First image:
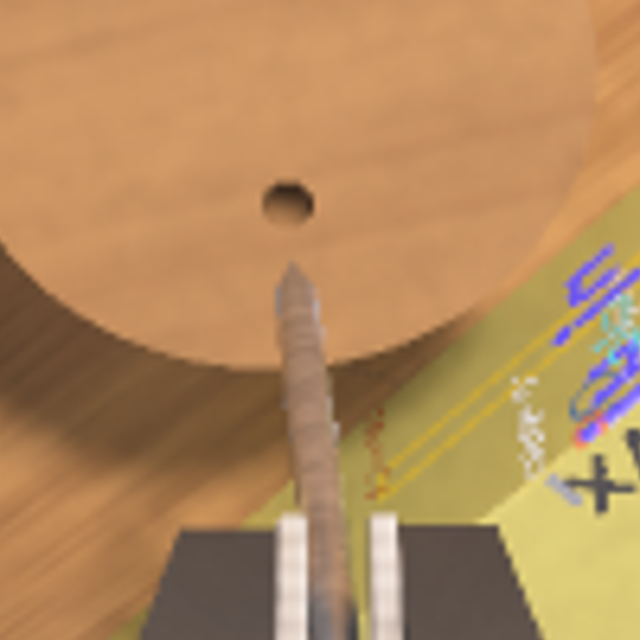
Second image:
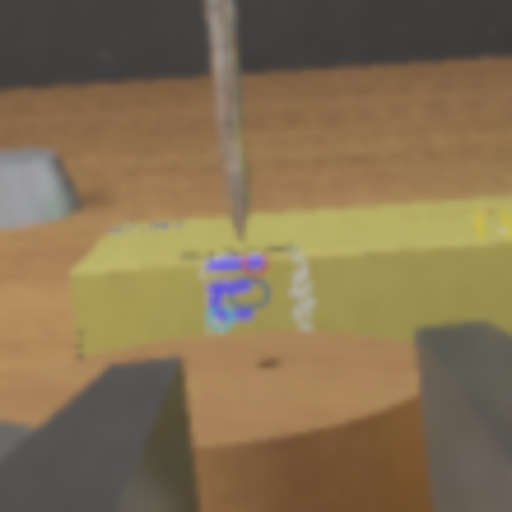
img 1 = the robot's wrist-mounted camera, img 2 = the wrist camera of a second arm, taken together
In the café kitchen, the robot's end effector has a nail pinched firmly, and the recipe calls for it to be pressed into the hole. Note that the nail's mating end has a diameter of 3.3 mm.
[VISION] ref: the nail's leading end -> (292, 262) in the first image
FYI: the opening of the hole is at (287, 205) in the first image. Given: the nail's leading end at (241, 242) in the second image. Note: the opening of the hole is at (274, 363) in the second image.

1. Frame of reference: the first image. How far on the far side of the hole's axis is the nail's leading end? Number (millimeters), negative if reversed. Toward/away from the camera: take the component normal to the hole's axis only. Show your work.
The first image: tip at (292, 262), hole at (287, 205)
The second image: tip at (241, 242), hole at (274, 363)
Let g be the gap along the axis, d the offset away from the first image's camera, and s the offset to the right in the first image
s ≈ 0.2 mm
In the first image it looks 4.6 mm out along the axis: 0.48 g + 0.88 d = 4.6
In the second image it looks 15.3 mm out along the axis: 0.97 g + 0.15 d + 0.18 s = 15.3
Solving: g = 16.3 mm, d = -3.7 mm
Answer: -3.7
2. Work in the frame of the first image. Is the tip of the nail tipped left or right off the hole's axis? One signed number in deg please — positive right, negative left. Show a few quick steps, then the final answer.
Tip at (292, 262)
30 mm back along its center line: (318, 489)
If it were straight, that would be at (297, 479)
The difference has a component of 20.7 px right
At about 14.51 px/mm, that's 20.7 / 14.51 = 1.4 mm
Its back end leans asin(1.4 / 30) = 3° that way, so its tip points left
Answer: -3
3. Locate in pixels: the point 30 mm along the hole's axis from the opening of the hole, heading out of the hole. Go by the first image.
(292, 394)
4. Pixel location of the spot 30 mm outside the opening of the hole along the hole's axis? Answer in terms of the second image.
(255, 129)
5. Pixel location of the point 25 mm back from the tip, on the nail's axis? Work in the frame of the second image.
(223, 43)
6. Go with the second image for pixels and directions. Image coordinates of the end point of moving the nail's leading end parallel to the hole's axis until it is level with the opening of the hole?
(251, 369)
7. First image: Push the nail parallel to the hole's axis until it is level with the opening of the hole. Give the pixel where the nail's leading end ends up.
(289, 168)
